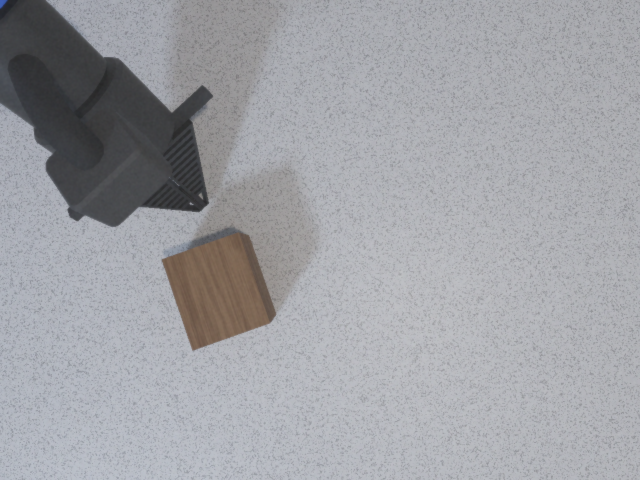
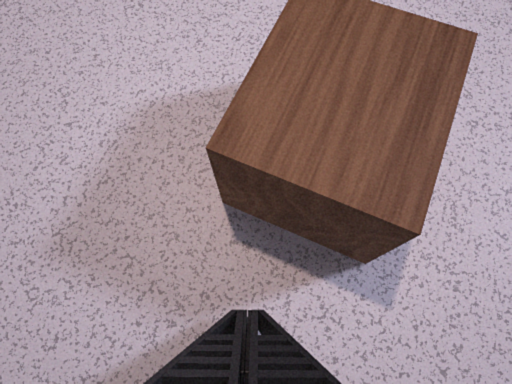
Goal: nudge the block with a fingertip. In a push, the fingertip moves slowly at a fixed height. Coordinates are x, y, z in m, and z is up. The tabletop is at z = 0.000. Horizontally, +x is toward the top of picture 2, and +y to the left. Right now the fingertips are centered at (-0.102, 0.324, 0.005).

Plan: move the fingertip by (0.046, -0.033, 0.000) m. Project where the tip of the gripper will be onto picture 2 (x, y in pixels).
(351, 168)

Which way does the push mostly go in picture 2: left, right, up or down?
up

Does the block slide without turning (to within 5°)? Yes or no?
No
